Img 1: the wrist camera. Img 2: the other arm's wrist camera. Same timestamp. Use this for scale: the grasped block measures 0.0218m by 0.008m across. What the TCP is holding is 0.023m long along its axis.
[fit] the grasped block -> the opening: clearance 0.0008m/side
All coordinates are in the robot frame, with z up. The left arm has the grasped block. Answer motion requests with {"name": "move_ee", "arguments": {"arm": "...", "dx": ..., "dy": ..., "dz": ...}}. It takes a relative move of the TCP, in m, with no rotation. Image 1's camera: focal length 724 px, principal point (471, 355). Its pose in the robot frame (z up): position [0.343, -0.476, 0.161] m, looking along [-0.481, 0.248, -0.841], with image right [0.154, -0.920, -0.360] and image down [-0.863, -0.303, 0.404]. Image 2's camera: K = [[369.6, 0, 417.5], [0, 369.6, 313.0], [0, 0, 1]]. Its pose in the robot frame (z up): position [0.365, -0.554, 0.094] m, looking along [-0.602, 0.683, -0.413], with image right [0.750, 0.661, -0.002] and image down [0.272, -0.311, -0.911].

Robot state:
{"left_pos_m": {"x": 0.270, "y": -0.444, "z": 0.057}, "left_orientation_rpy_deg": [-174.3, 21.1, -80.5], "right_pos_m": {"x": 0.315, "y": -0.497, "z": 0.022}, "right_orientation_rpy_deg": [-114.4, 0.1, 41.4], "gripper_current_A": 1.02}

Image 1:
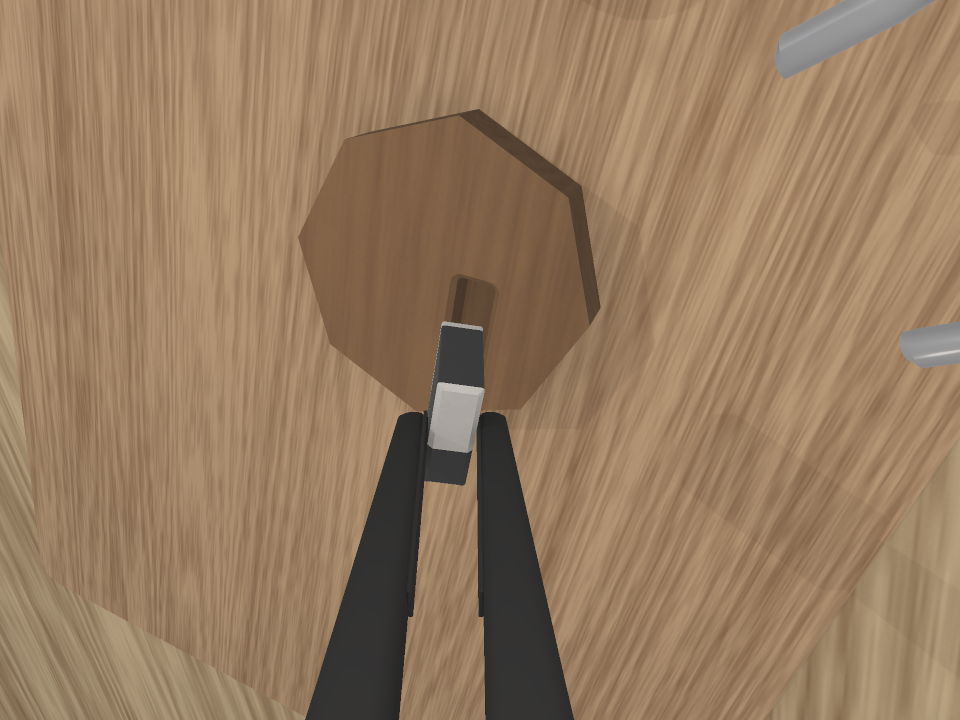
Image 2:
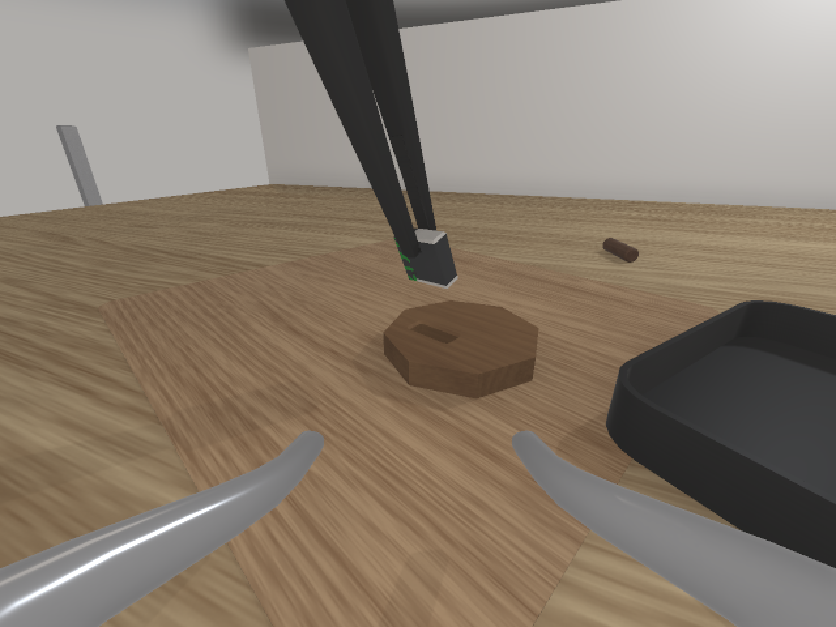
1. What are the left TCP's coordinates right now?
{"x": 0.270, "y": -0.444, "z": 0.057}
